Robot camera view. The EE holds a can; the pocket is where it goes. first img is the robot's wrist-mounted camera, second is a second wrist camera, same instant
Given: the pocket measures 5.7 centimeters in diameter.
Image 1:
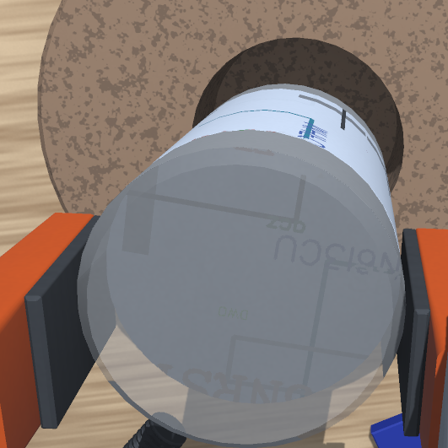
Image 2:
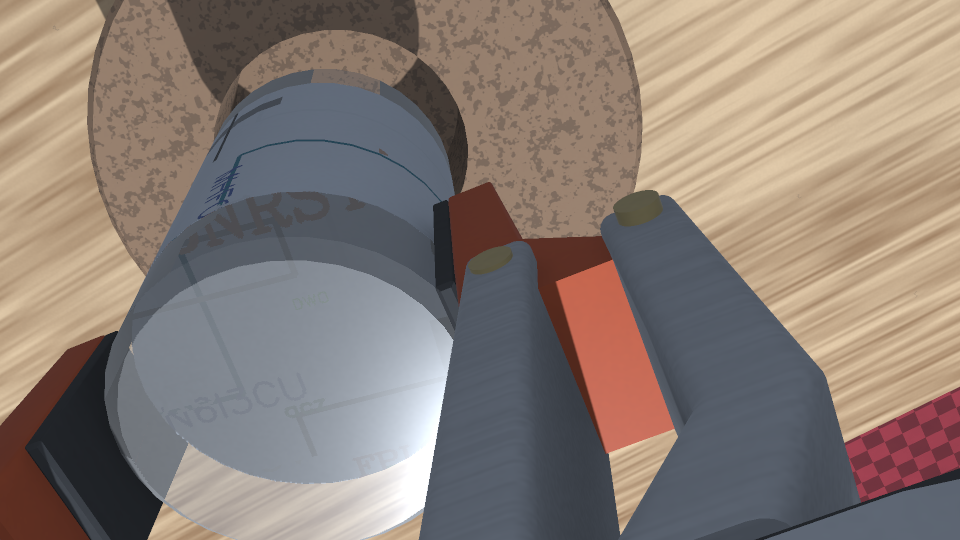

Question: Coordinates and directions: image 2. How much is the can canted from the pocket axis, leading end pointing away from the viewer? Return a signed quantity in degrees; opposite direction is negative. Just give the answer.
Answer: 0
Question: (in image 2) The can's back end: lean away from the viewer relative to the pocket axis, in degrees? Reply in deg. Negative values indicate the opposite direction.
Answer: 0
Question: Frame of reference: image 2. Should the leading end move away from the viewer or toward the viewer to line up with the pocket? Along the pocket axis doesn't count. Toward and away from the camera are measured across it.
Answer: away
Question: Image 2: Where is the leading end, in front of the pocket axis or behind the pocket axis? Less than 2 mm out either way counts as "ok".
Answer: in front
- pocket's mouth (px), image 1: (298, 145)
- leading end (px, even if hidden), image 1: (287, 182)
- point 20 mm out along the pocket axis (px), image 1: (293, 161)
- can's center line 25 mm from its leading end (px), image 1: (277, 211)
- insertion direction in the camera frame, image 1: [-0.07, -0.29, 0.95]
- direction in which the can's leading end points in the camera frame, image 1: [-0.06, -0.30, 0.95]
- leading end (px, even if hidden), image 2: (332, 184)
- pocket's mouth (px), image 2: (342, 156)
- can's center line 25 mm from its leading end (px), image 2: (324, 237)
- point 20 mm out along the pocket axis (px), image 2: (338, 190)
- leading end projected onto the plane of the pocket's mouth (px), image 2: (338, 140)
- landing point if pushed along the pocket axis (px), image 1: (295, 159)
